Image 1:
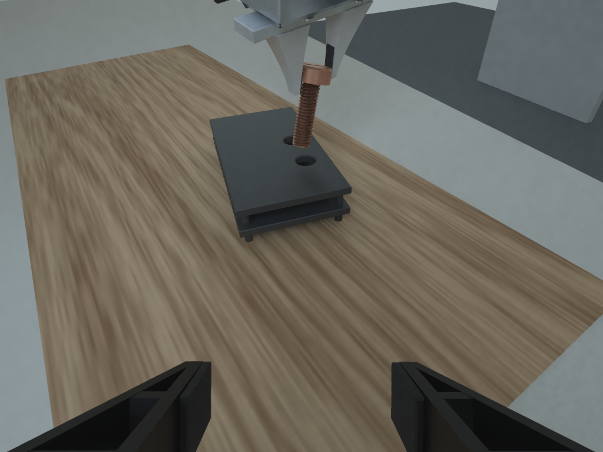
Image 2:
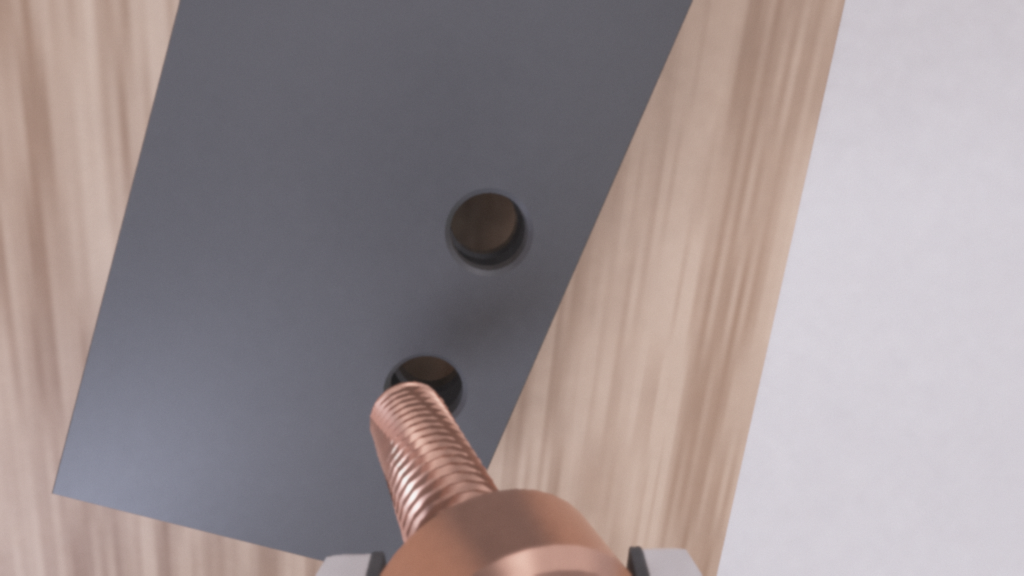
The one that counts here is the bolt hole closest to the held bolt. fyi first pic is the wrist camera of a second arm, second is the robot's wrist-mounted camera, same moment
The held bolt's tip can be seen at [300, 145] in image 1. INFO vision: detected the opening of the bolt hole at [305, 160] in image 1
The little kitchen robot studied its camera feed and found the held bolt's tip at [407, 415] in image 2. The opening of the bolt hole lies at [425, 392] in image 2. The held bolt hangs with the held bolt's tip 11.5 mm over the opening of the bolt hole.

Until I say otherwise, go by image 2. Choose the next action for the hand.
Swing the held bolt's rear end 14.9 deg left and 3.6 deg farther from the camera, pivoting on its leading end. Move the held bolt 2.6 mm right and 1.1 mm farther from the camera. Then push it straight in.
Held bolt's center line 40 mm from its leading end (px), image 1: [311, 81]
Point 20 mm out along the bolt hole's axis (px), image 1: [304, 132]
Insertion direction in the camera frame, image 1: [0.03, 0.77, 0.64]
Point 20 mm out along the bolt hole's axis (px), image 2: [419, 451]
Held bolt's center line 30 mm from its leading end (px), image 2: [460, 533]
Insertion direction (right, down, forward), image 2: [-0.11, -0.25, 0.96]
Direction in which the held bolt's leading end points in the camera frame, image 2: [-0.37, -0.21, 0.91]
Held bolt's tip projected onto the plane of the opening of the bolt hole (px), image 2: [412, 385]
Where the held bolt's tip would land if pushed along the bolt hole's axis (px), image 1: [301, 160]
